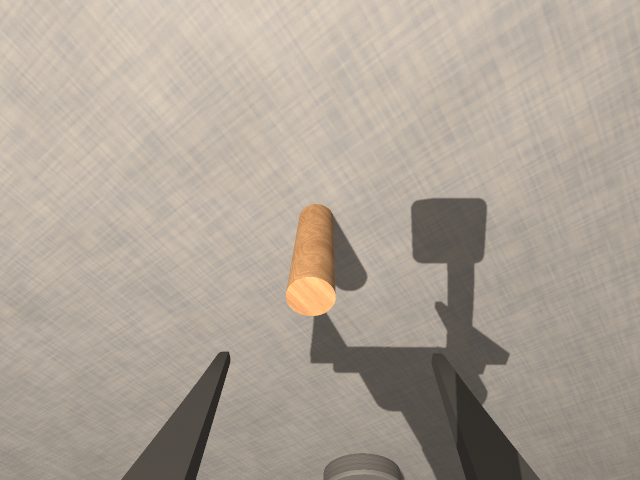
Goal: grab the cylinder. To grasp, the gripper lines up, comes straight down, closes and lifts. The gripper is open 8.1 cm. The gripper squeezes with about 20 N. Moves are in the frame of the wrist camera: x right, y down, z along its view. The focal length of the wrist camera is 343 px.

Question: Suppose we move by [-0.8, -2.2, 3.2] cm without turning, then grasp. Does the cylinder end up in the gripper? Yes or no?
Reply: Yes

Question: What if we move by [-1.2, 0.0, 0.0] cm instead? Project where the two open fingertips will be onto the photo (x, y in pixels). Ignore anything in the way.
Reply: [200, 355] and [402, 357]

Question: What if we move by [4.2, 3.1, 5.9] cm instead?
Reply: [329, 375] and [472, 376]

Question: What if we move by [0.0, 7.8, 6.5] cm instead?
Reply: [258, 450] and [395, 452]

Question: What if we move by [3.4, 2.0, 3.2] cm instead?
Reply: [315, 374] and [480, 375]

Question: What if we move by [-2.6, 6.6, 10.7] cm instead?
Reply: [232, 397] and [345, 399]

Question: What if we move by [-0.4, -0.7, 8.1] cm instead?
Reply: [257, 302] and [384, 302]

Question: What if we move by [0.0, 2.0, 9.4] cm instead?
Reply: [266, 338] and [386, 339]
